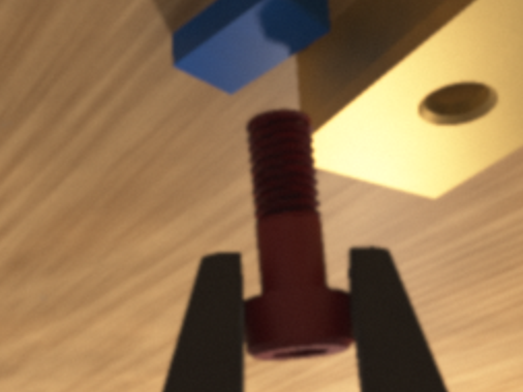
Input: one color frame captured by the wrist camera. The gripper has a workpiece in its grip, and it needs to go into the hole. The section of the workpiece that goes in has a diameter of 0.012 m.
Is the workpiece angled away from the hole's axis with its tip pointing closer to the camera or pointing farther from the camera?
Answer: Closer
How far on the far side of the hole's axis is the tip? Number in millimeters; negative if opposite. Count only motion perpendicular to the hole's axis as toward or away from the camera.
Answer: -13.3
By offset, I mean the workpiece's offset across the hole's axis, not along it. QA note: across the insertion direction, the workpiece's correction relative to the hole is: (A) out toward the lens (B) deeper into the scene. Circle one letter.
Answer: B
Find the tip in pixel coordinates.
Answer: [278, 121]
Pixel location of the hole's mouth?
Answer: [457, 104]
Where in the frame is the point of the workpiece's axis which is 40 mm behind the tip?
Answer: [299, 345]
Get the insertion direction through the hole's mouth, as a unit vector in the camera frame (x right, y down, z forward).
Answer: [-0.06, -0.96, 0.28]
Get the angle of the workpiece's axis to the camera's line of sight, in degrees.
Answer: 66.9°
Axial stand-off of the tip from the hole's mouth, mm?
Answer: 6.8 mm
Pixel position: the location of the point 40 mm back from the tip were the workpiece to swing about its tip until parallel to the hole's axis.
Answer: [292, 338]
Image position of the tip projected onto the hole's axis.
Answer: [461, 136]
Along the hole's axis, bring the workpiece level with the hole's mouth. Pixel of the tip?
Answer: [276, 88]
